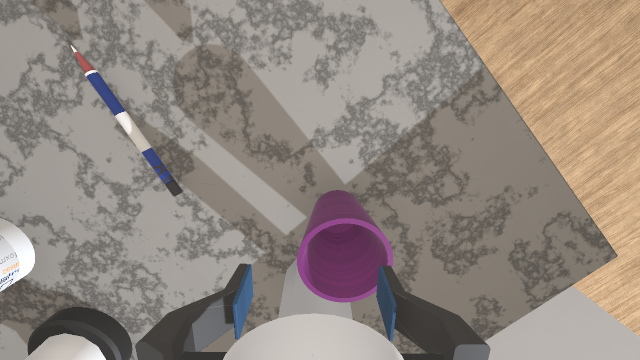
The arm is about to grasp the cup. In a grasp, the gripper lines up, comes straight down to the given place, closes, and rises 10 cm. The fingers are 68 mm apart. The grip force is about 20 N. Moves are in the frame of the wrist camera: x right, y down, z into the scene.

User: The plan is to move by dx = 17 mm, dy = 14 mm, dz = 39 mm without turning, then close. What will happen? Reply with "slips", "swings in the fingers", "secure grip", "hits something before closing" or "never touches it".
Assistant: secure grip
